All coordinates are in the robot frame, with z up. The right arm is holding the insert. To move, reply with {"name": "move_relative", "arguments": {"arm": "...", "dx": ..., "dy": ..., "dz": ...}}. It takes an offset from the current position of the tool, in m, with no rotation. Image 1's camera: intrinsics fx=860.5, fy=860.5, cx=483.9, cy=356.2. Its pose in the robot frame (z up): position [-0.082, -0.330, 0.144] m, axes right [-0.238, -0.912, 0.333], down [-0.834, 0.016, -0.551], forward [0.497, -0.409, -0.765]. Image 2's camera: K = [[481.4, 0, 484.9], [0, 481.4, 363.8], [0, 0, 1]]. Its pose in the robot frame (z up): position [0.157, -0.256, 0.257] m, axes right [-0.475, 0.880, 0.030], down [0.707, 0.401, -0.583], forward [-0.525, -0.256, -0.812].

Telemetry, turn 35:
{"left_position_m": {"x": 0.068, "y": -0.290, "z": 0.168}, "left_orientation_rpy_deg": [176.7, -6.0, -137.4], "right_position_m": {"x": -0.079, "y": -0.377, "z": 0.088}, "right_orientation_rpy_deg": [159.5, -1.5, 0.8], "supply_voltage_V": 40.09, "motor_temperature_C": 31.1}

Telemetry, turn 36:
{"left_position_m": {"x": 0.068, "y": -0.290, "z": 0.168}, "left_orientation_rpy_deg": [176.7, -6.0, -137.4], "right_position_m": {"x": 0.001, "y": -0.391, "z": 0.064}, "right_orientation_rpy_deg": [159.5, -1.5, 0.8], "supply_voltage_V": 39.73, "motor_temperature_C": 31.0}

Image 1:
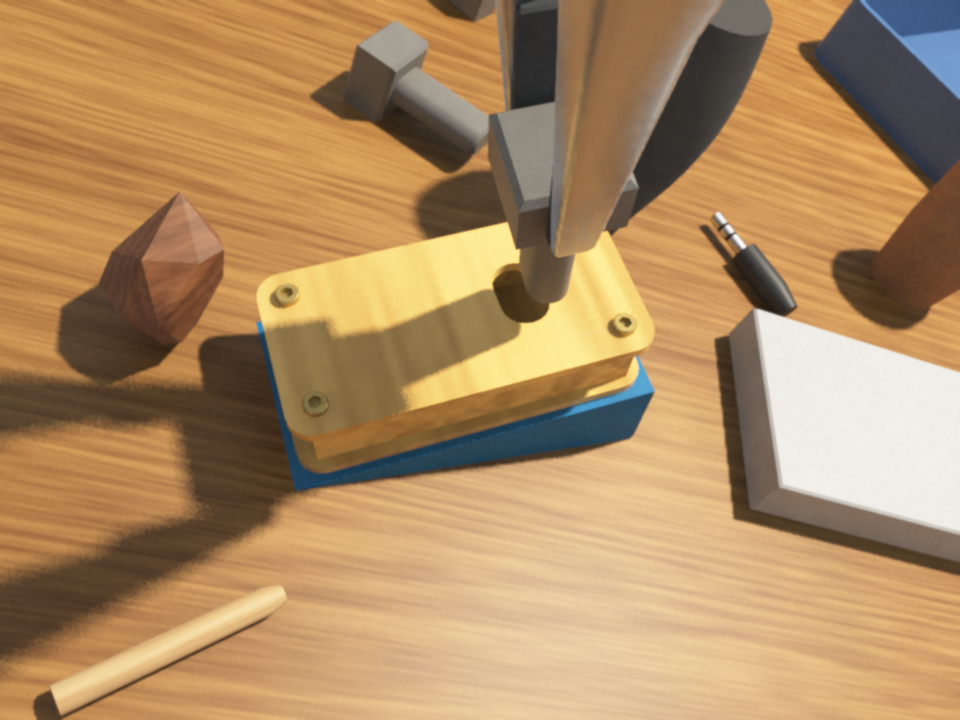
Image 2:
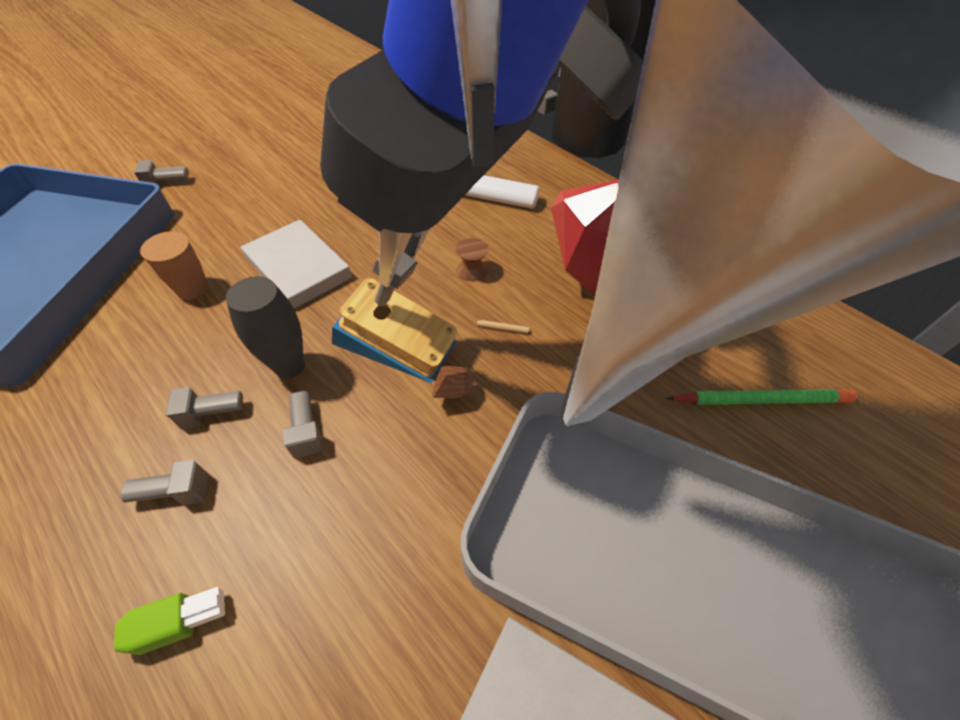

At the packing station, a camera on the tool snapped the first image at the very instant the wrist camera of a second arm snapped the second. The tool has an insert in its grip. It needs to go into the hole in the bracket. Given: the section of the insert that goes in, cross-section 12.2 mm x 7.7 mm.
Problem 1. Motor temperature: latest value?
31.0 C
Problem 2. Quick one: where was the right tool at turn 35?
{"x": -0.079, "y": -0.377, "z": 0.088}
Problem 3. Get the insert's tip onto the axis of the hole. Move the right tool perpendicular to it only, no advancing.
{"name": "move_relative", "arguments": {"arm": "right", "dx": 0.002, "dy": 0.003, "dz": -0.001}}
